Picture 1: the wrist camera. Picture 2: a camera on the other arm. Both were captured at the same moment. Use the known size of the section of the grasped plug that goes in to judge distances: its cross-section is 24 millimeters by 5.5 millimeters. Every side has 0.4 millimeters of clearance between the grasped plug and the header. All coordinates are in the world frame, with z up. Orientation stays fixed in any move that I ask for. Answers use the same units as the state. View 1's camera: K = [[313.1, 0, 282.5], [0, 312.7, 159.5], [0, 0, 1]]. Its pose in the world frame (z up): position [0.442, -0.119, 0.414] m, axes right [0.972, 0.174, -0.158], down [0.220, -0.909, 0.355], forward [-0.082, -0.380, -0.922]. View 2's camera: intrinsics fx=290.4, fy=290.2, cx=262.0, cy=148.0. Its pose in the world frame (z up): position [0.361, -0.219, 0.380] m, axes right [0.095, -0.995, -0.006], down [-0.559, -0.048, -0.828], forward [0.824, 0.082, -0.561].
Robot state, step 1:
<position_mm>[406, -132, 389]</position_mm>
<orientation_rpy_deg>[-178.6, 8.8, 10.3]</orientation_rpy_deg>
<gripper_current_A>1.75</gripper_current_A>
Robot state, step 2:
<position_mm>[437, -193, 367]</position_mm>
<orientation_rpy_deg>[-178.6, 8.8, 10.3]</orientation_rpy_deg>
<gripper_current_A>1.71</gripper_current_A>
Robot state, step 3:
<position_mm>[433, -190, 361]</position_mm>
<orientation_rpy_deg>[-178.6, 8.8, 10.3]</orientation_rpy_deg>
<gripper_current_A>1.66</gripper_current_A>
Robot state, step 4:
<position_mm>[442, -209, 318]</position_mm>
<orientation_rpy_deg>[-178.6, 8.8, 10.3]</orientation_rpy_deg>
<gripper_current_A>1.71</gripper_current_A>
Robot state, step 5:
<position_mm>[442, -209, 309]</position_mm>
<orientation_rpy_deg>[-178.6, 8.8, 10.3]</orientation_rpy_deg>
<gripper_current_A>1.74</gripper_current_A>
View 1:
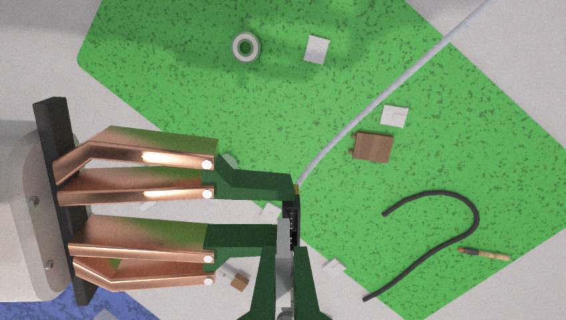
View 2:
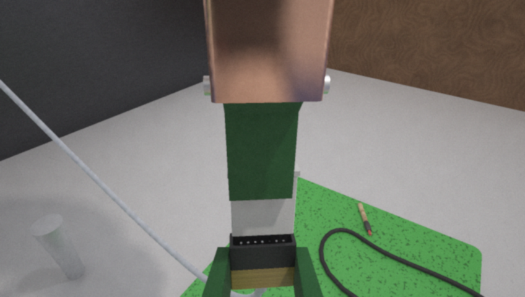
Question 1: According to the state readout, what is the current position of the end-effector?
[442, -209, 309]
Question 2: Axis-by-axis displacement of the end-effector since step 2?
[5, -16, -58]
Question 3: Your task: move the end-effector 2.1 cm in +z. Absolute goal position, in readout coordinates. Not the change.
[442, -209, 330]
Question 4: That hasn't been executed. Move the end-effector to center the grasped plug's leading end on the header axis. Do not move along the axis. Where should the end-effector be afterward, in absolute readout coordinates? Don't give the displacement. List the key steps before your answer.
Now at [442, -209, 309]
Move by [4, 0, -1]
x: 442 + 4 = 446
y: -209 + 0 = -209
z: 309 - 1 = 308
Final answer: [446, -209, 308]
